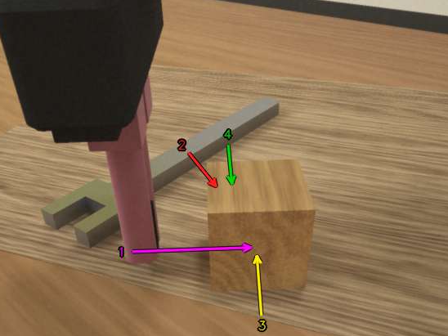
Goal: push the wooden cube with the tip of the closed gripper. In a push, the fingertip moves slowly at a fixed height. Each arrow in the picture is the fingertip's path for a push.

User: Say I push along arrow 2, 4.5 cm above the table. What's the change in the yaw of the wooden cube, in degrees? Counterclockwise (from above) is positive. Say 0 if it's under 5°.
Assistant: 23
